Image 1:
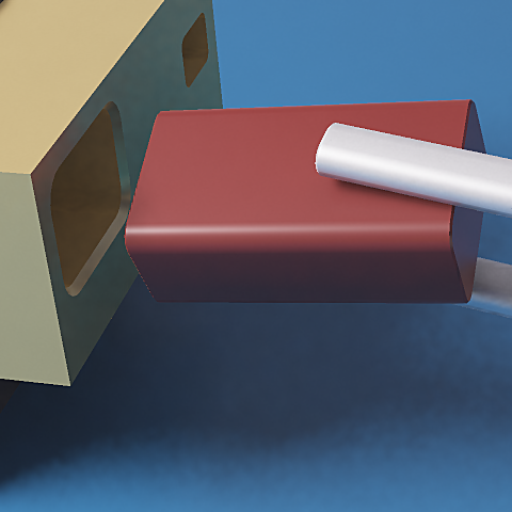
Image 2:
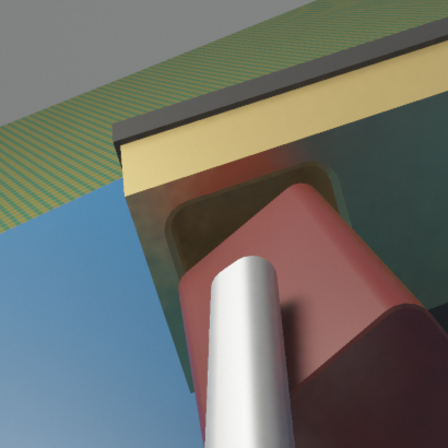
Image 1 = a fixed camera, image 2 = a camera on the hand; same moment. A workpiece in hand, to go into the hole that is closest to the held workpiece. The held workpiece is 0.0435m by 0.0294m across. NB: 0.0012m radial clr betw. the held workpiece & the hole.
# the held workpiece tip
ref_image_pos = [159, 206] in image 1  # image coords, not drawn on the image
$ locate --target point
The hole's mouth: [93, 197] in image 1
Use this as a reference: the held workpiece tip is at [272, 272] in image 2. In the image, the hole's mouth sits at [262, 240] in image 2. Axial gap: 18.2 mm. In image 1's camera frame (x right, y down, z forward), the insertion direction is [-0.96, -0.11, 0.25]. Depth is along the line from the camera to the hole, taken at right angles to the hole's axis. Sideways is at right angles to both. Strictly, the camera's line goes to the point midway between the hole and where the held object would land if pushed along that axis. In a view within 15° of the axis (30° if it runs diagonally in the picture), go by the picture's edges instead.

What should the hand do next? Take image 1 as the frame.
Tilt the workpiece's tail end 5° toward the bottom of the picture and 3° further from the camera, pivoting on its tip. Turn it 22° clockwise, as seen from its tail end. Move the workpiece 1 mm toward the top of the picture. Then guide it straight in.
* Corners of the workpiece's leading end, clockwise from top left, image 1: [159, 105], [193, 176], [158, 307], [121, 241]
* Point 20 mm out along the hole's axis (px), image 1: [166, 203]
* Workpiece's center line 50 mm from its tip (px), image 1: [349, 203]
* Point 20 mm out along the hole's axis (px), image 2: [277, 272]
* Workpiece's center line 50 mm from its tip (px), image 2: [317, 362]
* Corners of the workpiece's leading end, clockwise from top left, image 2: [172, 285], [303, 176], [370, 259], [242, 367]
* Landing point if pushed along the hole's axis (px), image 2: [259, 243]
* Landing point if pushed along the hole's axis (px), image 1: [92, 201]
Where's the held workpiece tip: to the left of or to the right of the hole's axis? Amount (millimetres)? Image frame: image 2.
Left, 1 mm
